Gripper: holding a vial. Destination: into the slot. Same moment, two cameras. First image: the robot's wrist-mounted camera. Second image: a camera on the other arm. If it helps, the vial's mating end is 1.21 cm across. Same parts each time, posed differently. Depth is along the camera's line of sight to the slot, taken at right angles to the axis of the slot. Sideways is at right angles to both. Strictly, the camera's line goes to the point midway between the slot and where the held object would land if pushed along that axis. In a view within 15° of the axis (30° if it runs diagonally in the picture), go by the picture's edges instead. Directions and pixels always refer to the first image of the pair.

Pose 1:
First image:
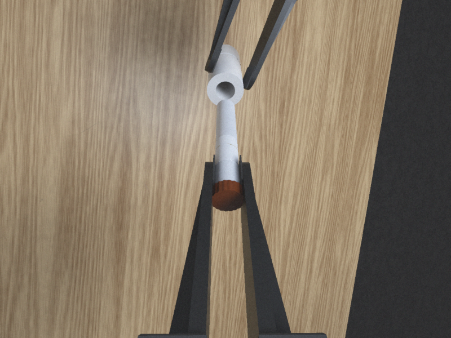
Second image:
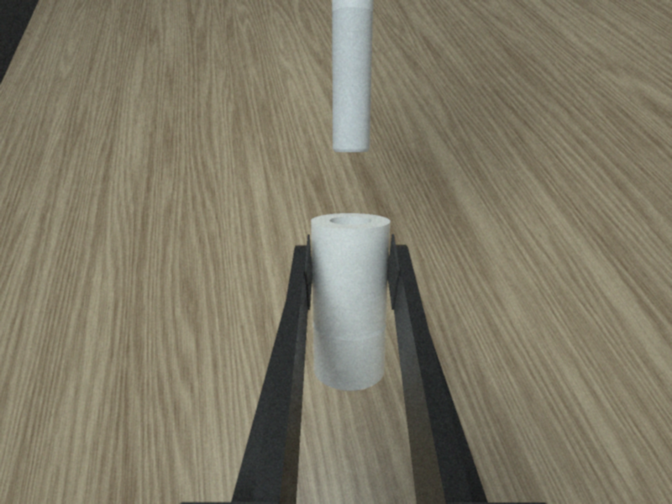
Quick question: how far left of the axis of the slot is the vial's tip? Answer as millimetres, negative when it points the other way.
0.0

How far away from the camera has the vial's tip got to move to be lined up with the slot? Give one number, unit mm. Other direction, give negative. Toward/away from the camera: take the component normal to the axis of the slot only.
0.0

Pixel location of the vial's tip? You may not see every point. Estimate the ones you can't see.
(225, 106)

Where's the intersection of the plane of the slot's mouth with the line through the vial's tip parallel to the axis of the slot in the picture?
(225, 90)

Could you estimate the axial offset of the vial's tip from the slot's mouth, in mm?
22.9

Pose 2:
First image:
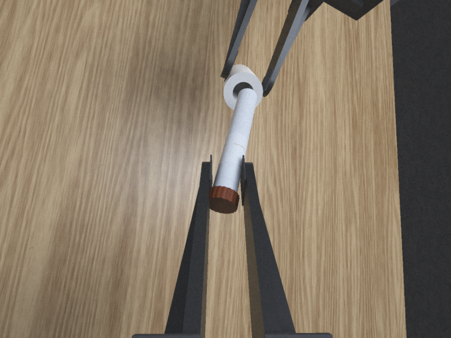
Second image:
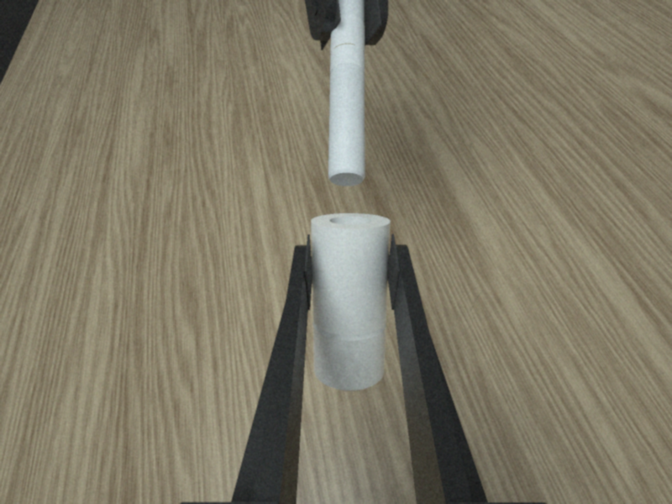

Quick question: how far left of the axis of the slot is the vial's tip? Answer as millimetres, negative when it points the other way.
-2.0

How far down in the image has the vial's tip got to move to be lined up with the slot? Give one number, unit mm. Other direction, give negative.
0.9

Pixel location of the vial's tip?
(247, 95)

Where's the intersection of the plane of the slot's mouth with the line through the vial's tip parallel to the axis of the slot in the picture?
(246, 91)

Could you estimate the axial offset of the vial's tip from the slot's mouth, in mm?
14.0

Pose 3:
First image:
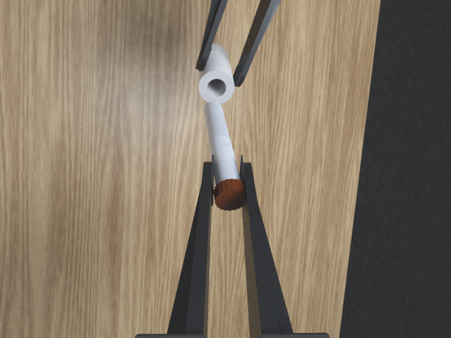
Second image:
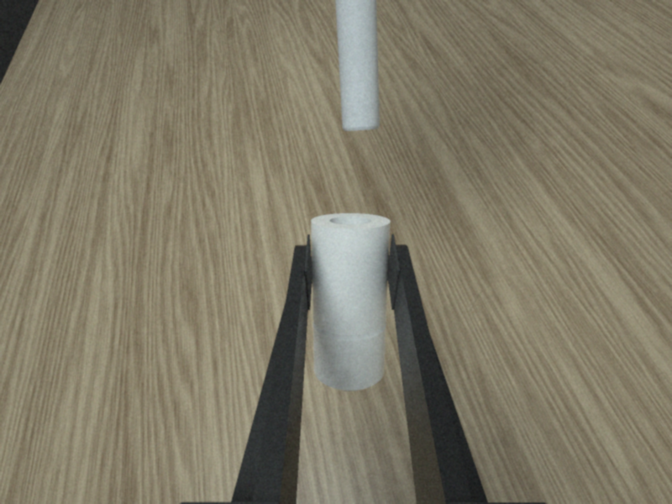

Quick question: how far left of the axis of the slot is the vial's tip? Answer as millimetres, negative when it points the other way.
3.7

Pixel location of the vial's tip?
(212, 108)

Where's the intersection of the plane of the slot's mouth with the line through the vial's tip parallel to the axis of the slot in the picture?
(211, 88)

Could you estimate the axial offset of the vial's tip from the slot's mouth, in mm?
29.7

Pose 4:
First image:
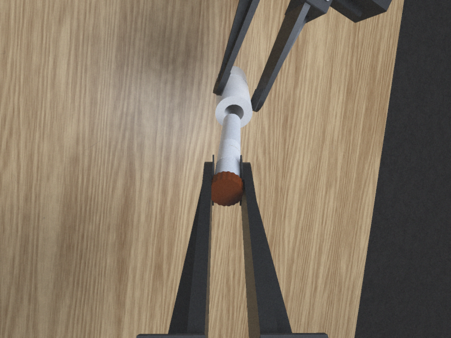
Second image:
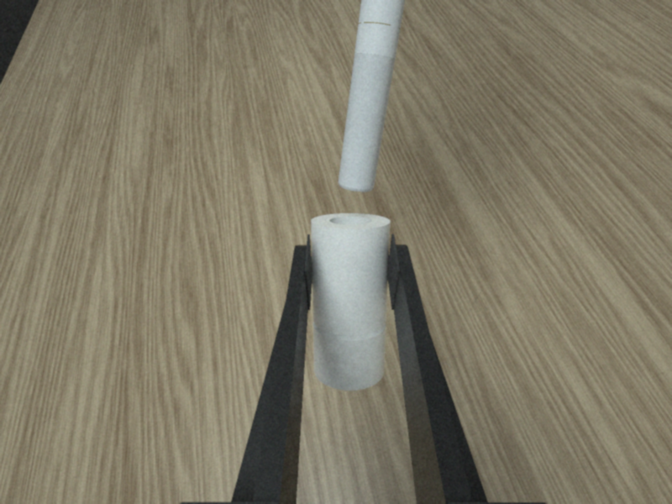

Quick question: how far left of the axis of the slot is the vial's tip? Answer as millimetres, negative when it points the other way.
1.8

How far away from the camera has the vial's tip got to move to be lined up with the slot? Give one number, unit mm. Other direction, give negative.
0.2

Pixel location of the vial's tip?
(231, 121)

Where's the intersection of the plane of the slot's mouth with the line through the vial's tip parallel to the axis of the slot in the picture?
(231, 113)

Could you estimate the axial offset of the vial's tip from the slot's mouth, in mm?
11.2

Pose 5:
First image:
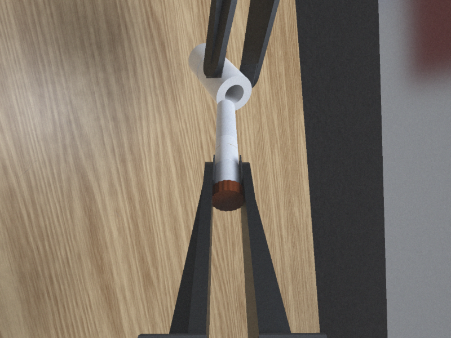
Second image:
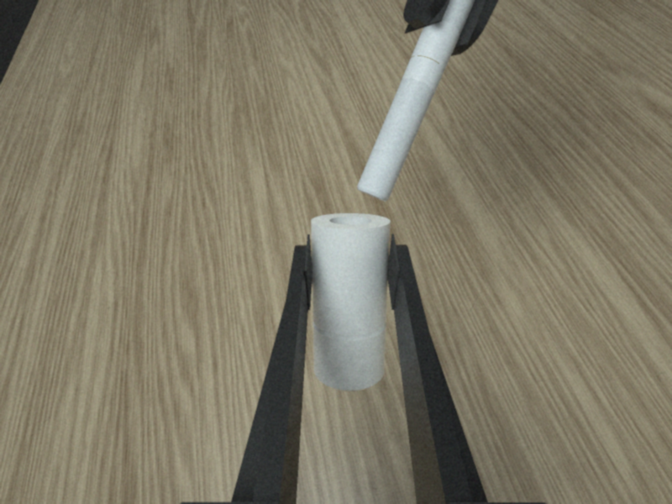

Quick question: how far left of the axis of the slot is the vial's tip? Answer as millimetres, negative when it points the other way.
9.9

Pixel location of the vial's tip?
(225, 106)

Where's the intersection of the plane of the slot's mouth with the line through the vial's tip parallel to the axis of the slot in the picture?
(221, 101)

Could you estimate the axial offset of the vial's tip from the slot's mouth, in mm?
7.7
